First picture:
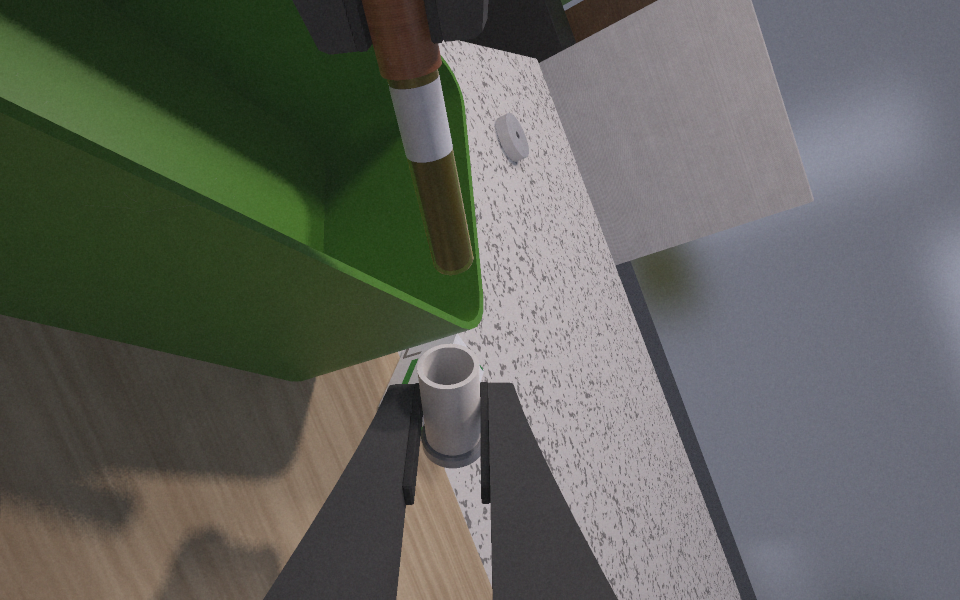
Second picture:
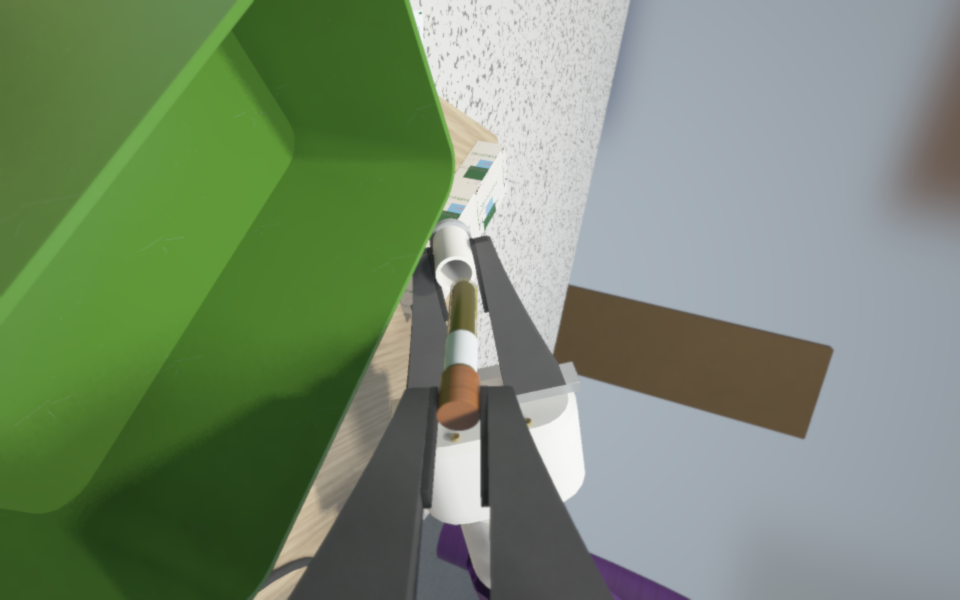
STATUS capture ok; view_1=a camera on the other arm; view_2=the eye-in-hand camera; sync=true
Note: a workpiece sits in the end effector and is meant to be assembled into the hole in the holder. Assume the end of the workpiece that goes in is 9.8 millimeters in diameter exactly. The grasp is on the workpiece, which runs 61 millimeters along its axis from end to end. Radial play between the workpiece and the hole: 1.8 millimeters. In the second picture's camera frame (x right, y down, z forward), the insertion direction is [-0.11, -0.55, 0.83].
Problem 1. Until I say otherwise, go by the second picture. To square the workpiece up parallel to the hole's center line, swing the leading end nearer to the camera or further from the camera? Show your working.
If it were straight, the workpiece would be seen about 33° from end-on
It's seen about 35° from end-on
Its back end leans 35 - 33 = 2° further from the camera, so its leading end points nearer to the camera
Answer: further

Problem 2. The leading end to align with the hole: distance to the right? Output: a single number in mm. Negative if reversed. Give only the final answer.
-2.1

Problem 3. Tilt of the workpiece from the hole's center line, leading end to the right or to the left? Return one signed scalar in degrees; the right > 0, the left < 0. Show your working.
Leading end at (463, 288)
50 mm back along its center line: (459, 388)
If it were straight, that would be at (479, 381)
The difference has a component of 21.0 px to the left
At about 3.52 px/mm, that's 21.0 / 3.52 = 6.0 mm
Its back end leans asin(6.0 / 50) = 7° that way, so its leading end points to the right
Answer: 7

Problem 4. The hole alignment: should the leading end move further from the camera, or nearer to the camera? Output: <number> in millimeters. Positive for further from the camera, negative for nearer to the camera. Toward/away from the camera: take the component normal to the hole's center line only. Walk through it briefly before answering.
The second picture: leading end at (463, 288), hole at (455, 274)
The first picture: leading end at (454, 263), hole at (448, 365)
Let g be the gap along the axis, d the offset away from the second picture's camera, and s the offset to the right in the second picture
s ≈ 2.1 mm
In the second picture it looks 5.4 mm out along the axis: 0.51 g + 0.86 d - 0.01 s = 5.4
In the first picture it looks 24.2 mm out along the axis: 0.69 g - 0.71 d - 0.11 s = 24.2
Solving: g = 26.0 mm, d = -9.1 mm
Answer: 9.1
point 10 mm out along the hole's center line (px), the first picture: (445, 337)
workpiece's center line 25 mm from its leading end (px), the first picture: (433, 171)
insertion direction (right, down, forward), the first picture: [0.02, 0.77, 0.64]
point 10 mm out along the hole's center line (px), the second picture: (457, 287)
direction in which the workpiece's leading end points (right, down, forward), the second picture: [0.00, -0.59, 0.81]
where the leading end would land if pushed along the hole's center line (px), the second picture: (457, 253)
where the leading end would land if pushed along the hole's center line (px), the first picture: (458, 340)
